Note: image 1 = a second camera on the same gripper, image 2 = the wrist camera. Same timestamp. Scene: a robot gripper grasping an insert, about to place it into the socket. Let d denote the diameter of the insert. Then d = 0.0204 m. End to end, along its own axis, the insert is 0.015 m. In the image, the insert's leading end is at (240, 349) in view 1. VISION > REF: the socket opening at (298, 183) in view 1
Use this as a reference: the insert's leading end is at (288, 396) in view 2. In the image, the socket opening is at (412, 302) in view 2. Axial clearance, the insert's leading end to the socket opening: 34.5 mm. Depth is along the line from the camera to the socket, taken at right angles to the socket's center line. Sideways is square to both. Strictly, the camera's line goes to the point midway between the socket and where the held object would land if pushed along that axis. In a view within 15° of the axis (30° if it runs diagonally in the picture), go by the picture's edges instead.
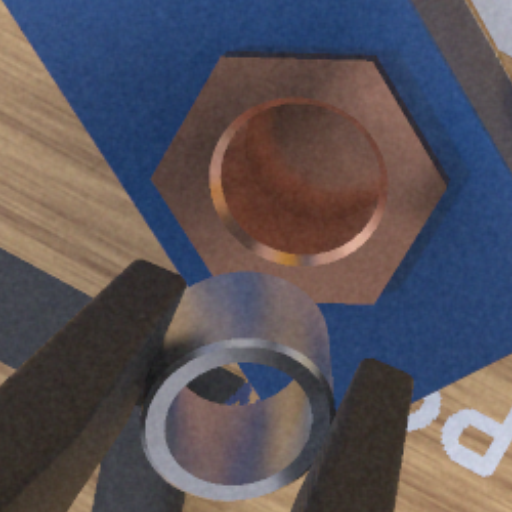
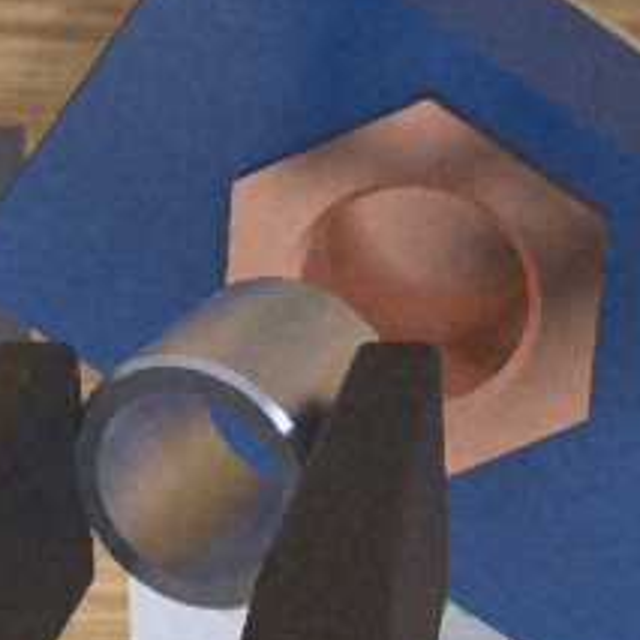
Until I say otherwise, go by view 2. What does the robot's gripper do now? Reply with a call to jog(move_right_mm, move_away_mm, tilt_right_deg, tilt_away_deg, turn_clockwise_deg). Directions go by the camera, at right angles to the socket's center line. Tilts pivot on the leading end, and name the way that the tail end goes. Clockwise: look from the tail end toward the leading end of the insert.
jog(6.4, 4.7, 13, -7, 0)
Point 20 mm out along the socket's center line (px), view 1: (263, 237)
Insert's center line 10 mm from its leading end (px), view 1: (239, 398)
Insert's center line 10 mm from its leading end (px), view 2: (224, 456)
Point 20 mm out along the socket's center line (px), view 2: (373, 395)
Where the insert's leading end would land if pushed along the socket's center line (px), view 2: (370, 234)
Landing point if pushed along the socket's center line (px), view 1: (304, 236)
